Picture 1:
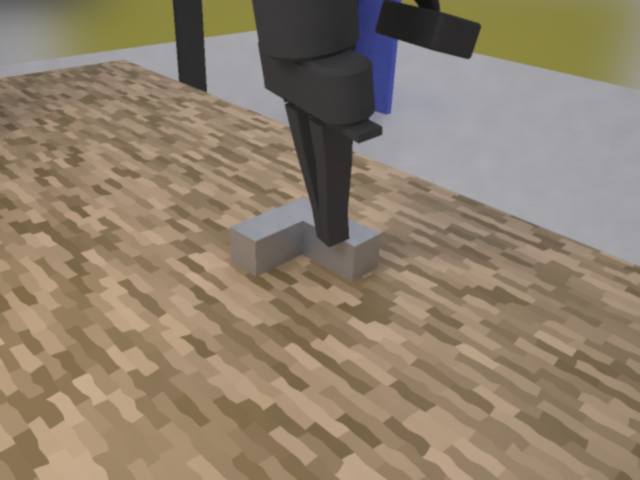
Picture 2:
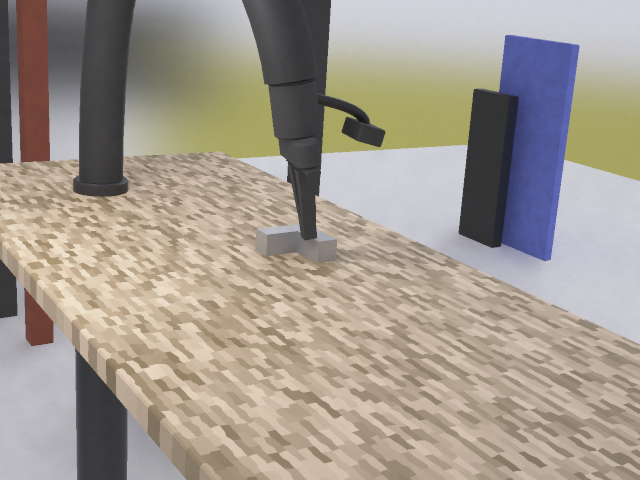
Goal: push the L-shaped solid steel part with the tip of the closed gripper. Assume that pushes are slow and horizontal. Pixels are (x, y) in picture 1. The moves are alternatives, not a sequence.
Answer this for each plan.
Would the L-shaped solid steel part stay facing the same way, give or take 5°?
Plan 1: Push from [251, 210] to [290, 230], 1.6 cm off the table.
Yes
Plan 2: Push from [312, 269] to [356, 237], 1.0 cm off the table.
No
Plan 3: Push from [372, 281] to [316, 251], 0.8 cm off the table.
Yes
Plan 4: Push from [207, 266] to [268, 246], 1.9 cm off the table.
Yes
